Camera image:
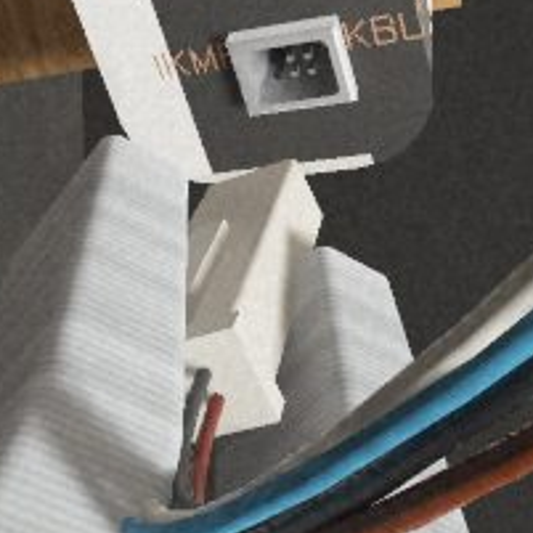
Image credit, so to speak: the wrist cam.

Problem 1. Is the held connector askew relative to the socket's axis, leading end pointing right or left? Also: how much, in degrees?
5° right
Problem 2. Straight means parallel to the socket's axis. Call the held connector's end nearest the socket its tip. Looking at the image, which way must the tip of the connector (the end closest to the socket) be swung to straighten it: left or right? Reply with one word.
left
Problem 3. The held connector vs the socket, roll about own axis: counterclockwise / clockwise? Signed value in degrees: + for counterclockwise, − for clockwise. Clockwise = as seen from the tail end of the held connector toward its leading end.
11
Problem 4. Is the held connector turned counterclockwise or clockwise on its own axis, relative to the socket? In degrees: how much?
11° counterclockwise
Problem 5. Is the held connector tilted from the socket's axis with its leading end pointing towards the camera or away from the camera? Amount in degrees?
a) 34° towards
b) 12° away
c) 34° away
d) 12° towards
b
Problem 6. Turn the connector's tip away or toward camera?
toward
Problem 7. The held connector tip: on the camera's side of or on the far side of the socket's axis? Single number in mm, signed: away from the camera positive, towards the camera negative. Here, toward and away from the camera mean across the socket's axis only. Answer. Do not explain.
0.0
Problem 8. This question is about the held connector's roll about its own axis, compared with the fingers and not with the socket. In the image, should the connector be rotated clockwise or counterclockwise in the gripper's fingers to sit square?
counterclockwise
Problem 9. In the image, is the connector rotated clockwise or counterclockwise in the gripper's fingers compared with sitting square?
clockwise
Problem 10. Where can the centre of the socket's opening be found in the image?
(290, 73)
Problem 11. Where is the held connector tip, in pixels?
(265, 201)
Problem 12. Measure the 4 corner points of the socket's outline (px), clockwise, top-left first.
(240, 53), (325, 39), (341, 94), (257, 106)
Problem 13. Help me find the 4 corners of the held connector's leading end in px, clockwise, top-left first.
(206, 185), (295, 155), (324, 218), (236, 245)
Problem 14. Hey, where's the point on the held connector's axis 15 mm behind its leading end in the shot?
(228, 288)
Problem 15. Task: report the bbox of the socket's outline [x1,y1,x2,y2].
[240, 39, 341, 106]
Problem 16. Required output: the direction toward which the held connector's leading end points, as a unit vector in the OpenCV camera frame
[0.26, -0.27, 0.93]
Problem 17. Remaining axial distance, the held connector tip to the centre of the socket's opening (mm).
22.1 mm
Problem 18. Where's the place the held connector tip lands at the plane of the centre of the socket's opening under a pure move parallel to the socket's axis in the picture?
(292, 74)
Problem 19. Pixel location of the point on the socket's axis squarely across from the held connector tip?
(262, 200)
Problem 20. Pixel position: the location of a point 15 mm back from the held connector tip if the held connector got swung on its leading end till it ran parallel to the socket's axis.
(238, 323)
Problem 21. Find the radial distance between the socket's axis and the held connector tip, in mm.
0.2
